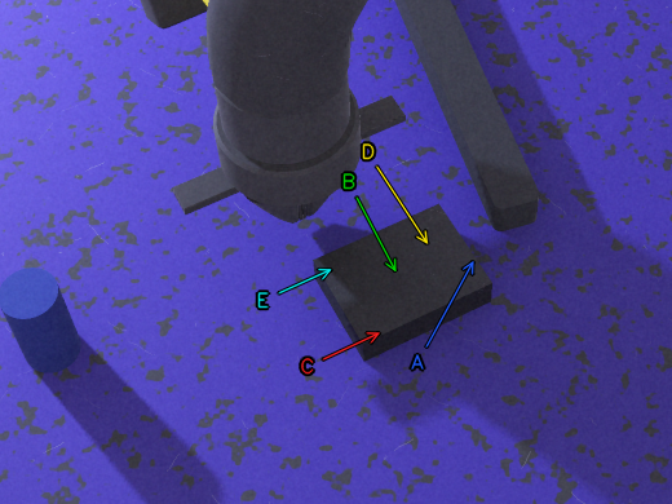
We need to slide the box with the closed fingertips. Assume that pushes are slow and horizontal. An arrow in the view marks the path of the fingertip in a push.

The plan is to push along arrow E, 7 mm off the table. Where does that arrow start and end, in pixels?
From [278, 293] to [330, 270]

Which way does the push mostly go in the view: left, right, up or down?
right

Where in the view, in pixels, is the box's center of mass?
[402, 280]

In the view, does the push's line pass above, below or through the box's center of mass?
Above it

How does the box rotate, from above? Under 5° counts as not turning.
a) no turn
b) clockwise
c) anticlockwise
b
